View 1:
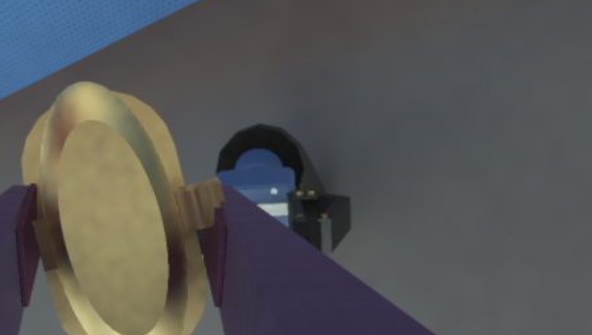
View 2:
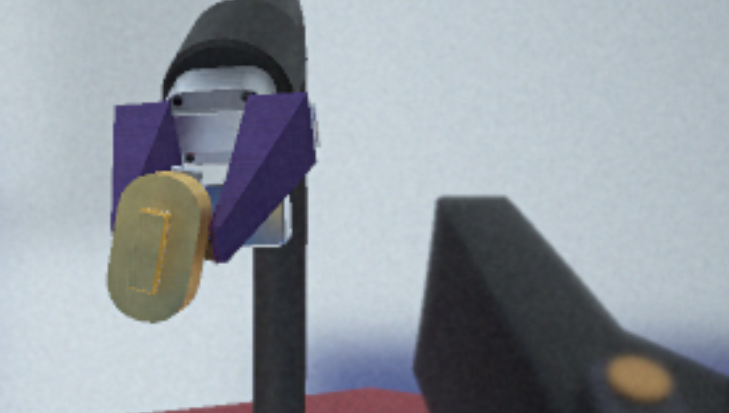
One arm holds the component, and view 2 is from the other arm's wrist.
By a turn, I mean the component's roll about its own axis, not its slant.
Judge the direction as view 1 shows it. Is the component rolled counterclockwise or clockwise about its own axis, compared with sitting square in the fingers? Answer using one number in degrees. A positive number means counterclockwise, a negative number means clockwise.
14
